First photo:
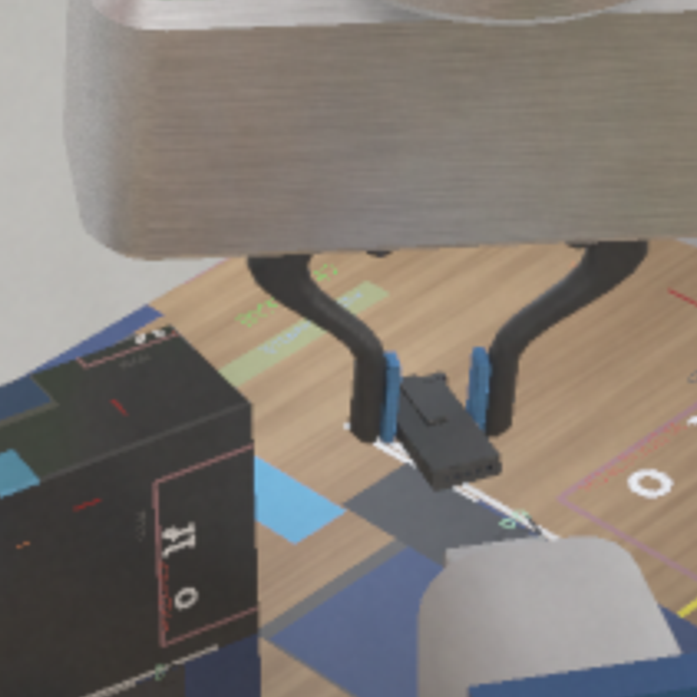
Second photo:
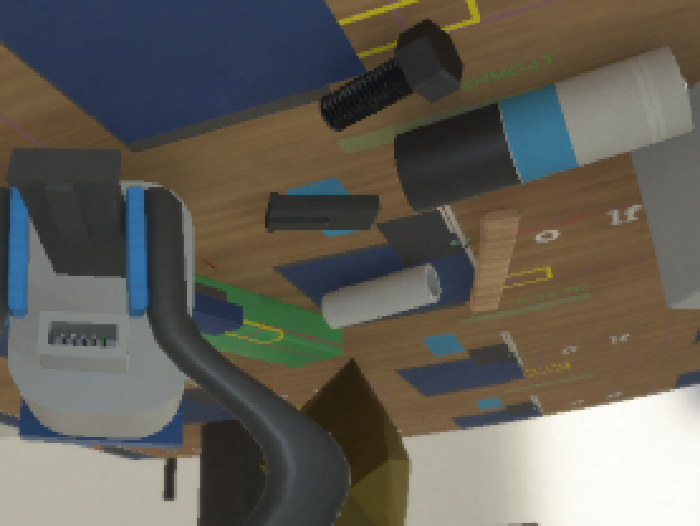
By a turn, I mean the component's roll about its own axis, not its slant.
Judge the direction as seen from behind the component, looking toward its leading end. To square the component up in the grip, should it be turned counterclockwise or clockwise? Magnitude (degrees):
Counterclockwise, 8.0 deg

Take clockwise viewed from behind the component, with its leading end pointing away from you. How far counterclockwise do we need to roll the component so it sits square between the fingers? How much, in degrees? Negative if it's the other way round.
8.0

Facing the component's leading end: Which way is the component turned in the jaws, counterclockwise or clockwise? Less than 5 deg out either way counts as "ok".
Counterclockwise
